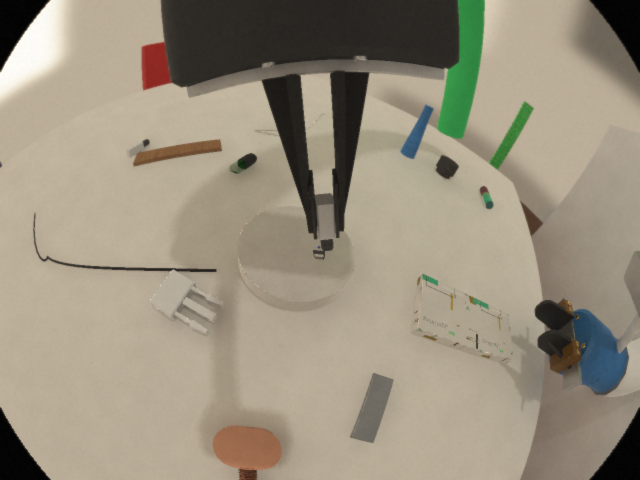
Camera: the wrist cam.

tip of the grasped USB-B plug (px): (327, 247)
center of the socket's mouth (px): (319, 254)
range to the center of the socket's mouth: 16.2 cm
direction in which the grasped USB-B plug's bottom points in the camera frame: [0.07, 0.75, 0.65]
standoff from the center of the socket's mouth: 0.0146 m
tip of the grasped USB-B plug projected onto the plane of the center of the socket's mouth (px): (322, 260)
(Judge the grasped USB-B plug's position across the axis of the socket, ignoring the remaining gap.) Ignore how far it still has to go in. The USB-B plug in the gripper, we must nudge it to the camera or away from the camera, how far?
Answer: Away from the camera, 3.5 mm.
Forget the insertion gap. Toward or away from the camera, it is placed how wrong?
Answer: Too much toward the camera
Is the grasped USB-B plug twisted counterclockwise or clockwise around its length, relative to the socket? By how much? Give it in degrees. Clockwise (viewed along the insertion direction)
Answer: Hard to tell from this view: probably between 13.0° clockwise and 15.0° counterclockwise. A closer look or another angle would help.
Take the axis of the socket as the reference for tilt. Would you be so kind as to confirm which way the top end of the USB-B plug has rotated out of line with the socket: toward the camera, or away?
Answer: Away
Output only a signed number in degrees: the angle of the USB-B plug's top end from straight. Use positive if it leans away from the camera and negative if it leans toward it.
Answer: 2.9
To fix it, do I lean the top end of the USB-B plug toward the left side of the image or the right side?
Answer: Right side
